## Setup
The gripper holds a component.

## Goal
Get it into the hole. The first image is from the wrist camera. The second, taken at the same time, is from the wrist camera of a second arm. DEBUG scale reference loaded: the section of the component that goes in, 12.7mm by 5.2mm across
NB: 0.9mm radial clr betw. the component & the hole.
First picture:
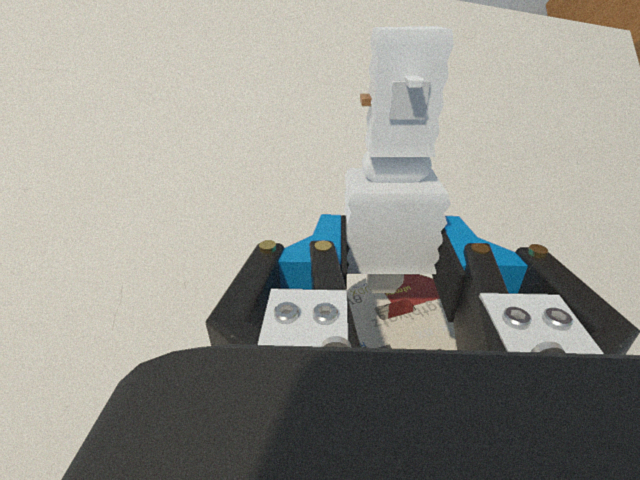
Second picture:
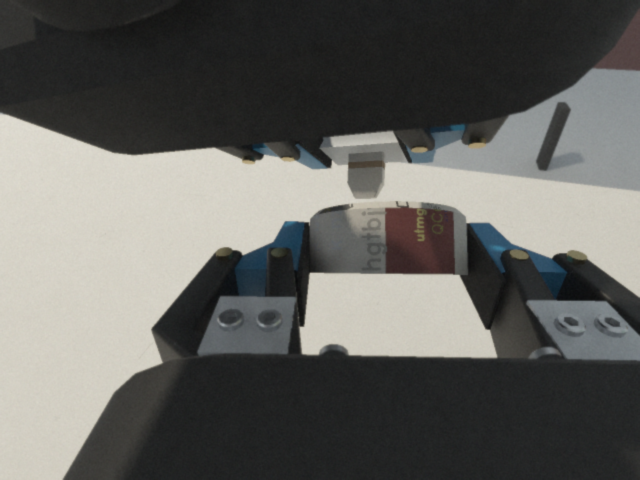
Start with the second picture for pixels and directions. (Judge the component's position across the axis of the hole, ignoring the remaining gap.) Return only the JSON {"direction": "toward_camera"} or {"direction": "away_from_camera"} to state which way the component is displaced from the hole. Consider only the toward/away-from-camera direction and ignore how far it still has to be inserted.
{"direction": "away_from_camera"}
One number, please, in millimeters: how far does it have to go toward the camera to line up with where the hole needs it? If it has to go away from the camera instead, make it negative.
+4 mm
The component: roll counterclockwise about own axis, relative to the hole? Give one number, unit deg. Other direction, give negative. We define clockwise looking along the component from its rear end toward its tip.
-18.2
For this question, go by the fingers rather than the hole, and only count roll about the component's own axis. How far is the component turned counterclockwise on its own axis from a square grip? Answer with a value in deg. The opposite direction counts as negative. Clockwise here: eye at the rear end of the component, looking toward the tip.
1.5
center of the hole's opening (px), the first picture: (395, 309)
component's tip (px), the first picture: (382, 290)
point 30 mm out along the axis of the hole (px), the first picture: (400, 241)
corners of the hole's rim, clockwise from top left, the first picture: (373, 307), (408, 298), (417, 310), (381, 320)
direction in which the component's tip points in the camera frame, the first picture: [0.01, 0.85, 0.53]
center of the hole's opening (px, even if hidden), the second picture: (376, 215)
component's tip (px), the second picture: (365, 197)
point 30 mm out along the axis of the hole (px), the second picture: (375, 131)
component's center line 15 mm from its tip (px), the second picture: (366, 156)
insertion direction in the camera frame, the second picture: [-0.01, 0.99, -0.10]
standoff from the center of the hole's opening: 0.7 cm
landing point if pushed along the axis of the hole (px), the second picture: (365, 217)
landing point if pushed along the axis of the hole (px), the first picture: (382, 304)
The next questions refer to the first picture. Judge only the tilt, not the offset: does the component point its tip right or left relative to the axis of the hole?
left
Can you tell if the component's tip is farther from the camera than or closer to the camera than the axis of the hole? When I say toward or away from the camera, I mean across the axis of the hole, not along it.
farther
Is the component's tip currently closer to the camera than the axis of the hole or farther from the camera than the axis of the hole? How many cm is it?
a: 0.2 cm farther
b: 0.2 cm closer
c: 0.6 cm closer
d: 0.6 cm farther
a
